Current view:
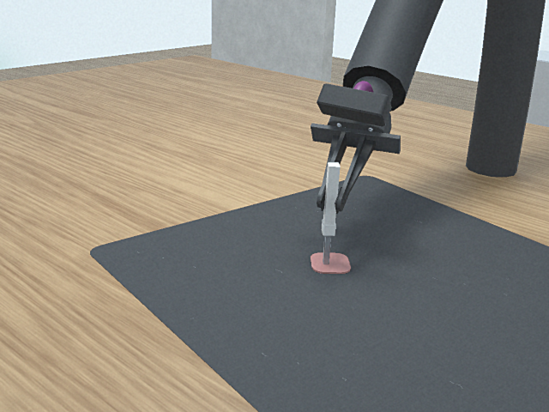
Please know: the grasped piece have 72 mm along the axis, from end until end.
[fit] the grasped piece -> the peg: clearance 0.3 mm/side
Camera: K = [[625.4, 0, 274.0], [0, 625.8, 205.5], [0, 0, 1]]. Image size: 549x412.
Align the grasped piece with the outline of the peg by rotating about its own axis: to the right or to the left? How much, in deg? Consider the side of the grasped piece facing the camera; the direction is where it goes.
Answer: Can't tell exactly from this view: probably between 18 degrees left and 15 degrees right. I'd look again from closer, or from another side.

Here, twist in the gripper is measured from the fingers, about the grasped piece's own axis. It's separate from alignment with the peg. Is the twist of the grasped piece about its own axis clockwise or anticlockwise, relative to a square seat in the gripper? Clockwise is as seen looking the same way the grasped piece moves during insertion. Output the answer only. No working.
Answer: Anticlockwise

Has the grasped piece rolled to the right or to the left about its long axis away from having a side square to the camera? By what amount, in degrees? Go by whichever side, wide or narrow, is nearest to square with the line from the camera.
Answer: Can't tell exactly from this view: probably between 15 degrees left and 17 degrees right. I'd look again from closer, or from another side.

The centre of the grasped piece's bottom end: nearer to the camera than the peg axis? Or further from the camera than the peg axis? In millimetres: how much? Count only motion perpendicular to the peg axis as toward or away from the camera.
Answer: Unclear from this view: somewhere between 7 mm nearer and 4 mm further. A closer look or another angle would help.

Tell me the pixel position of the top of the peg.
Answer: (327, 235)

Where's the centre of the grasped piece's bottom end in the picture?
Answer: (328, 232)

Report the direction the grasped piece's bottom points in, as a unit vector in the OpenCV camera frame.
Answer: [-0.04, 0.92, 0.39]

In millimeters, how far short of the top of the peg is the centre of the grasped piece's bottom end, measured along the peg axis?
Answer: 3 mm

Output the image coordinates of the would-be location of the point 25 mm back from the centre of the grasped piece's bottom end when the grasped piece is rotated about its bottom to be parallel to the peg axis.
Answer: (329, 209)

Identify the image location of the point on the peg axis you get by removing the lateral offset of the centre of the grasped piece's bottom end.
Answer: (328, 232)

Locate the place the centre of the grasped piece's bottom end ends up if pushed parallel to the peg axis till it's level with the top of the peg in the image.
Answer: (327, 235)
